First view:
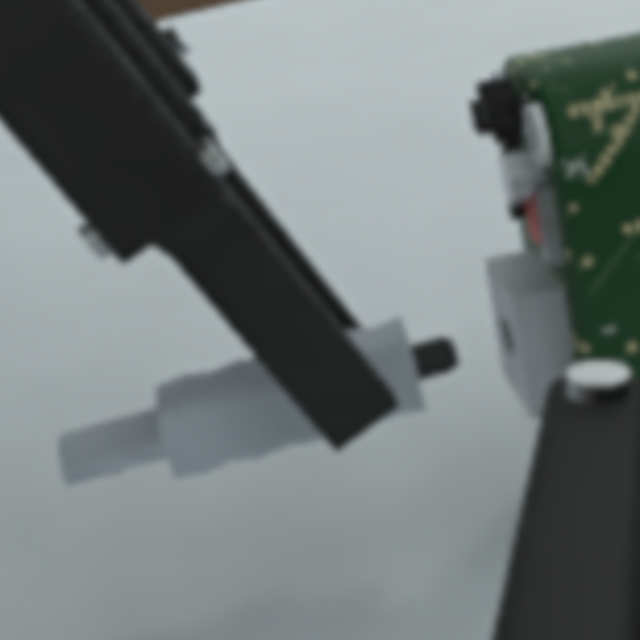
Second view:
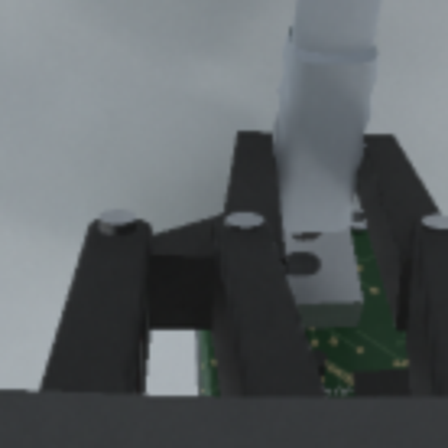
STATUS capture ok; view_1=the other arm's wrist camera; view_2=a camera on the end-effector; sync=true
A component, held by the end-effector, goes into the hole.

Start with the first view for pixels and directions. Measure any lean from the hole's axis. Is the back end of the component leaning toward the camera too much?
No
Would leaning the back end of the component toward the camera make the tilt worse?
No
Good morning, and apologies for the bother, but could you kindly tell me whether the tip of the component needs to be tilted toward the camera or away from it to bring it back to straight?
Away
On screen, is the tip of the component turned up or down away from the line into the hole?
up
